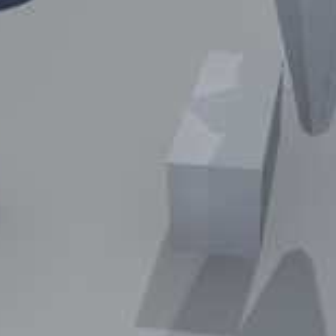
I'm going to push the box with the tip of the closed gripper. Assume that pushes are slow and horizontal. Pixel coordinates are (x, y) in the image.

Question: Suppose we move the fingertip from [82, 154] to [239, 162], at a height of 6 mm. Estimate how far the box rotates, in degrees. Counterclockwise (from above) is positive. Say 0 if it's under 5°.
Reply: -32
